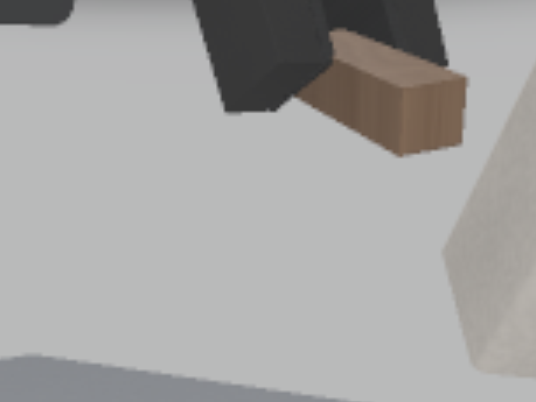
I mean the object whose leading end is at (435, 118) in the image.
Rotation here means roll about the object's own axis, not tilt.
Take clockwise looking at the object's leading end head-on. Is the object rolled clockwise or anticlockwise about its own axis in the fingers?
Anticlockwise
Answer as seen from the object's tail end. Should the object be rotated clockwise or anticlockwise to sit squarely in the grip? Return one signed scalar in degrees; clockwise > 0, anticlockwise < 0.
-11.6
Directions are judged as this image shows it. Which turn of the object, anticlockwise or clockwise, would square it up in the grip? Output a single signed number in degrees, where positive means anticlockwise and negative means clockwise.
-11.6
